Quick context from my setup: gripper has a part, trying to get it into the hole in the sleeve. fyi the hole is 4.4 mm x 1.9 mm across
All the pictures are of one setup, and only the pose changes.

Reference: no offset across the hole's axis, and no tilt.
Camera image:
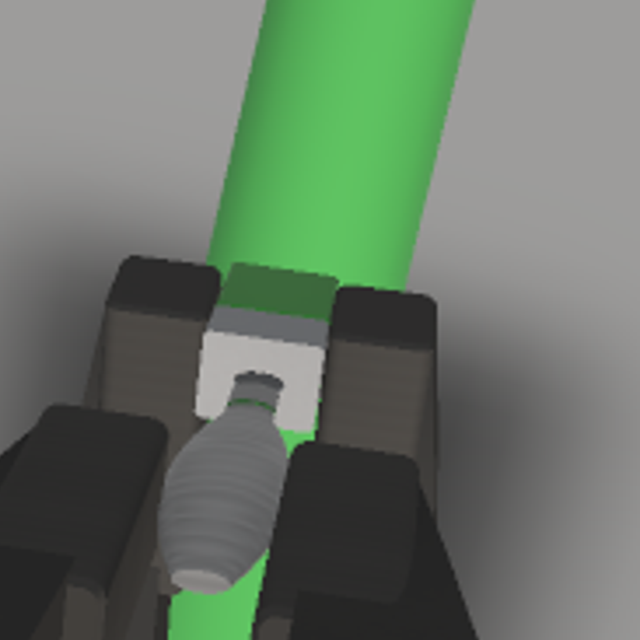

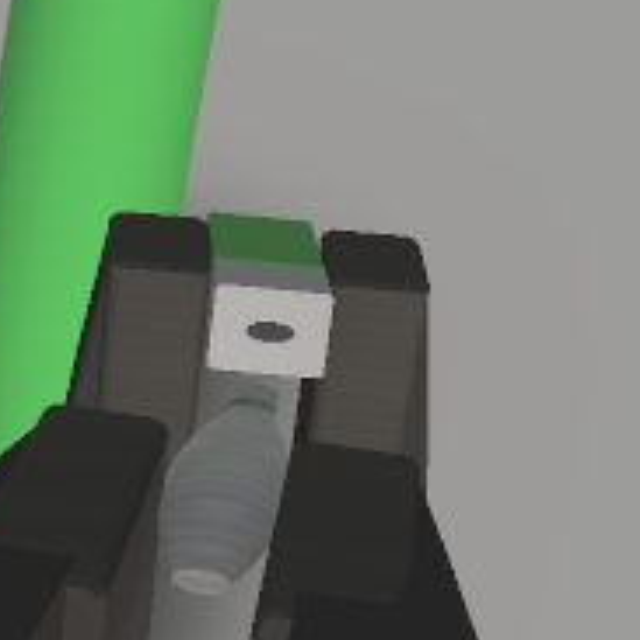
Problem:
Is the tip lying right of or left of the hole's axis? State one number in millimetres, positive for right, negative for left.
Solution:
-2

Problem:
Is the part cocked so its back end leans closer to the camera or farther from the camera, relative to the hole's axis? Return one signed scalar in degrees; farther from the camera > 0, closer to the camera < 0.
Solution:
-3.7

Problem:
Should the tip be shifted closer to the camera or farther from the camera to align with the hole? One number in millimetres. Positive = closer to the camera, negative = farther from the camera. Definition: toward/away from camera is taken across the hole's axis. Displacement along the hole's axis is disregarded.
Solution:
2

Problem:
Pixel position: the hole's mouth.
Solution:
(270, 331)

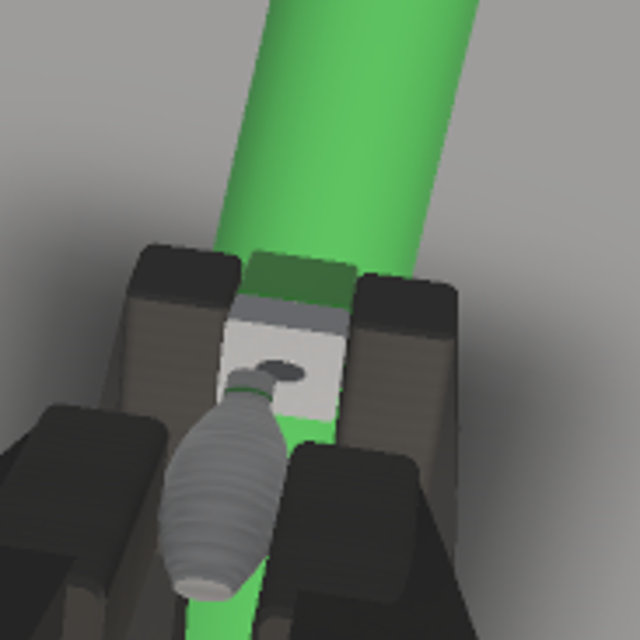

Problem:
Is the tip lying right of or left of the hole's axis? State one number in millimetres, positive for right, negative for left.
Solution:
-2

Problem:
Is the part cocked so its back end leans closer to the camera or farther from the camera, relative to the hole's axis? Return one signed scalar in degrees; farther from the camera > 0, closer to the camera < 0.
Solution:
2.2

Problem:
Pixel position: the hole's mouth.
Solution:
(280, 371)

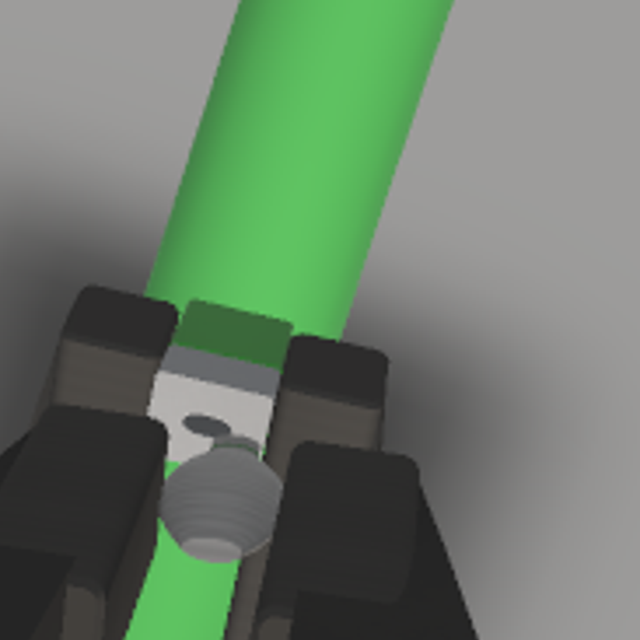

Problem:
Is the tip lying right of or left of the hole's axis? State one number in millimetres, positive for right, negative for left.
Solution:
3

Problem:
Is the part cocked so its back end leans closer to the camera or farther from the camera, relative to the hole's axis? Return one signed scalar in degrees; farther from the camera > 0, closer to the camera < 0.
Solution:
-10.4

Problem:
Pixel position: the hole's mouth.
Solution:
(206, 426)

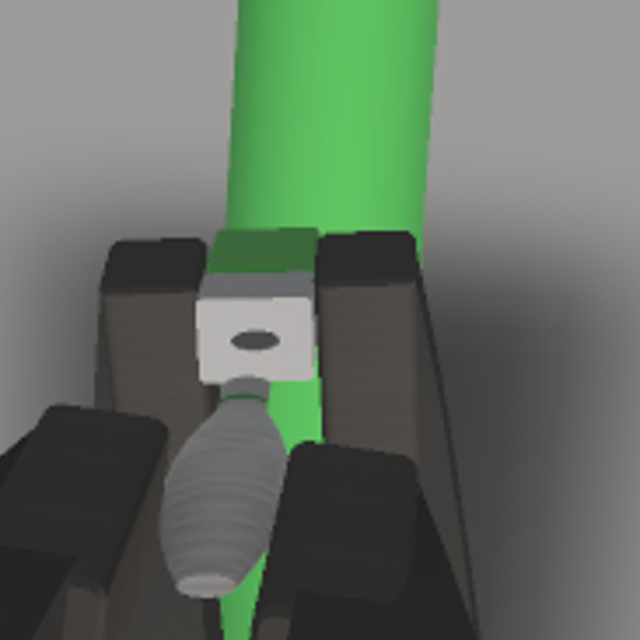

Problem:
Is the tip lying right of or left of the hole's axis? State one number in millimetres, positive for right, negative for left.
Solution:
0

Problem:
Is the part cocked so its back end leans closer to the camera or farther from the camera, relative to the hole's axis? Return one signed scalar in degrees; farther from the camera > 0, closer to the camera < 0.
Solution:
-0.4

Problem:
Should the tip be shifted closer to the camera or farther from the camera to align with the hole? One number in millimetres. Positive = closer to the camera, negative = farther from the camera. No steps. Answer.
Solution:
0

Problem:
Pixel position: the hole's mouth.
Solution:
(255, 340)

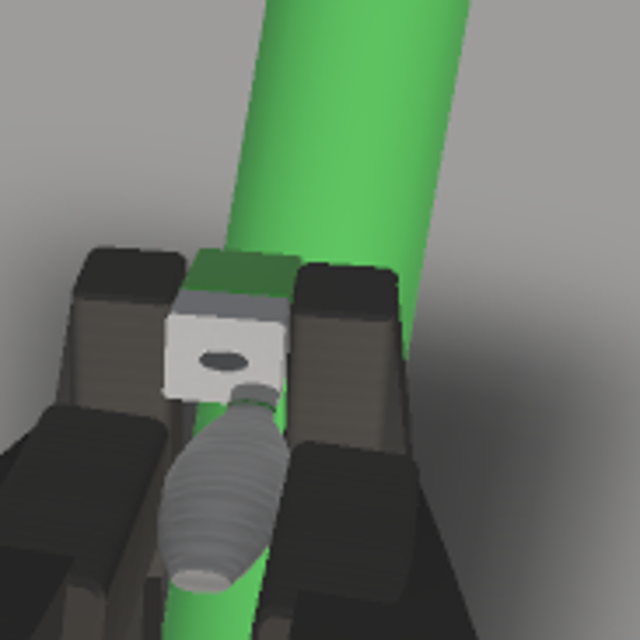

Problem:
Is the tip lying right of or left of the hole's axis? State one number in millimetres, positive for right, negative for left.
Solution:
4

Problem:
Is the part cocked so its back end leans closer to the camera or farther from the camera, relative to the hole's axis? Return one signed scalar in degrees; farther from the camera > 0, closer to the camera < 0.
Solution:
0.0

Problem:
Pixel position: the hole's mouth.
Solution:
(223, 360)

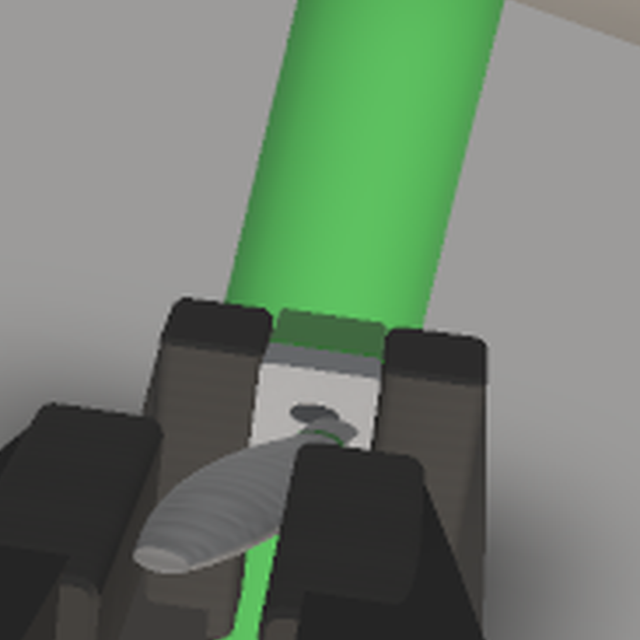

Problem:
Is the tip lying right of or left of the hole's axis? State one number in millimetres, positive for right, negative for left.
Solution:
2

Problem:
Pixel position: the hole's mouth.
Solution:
(314, 414)
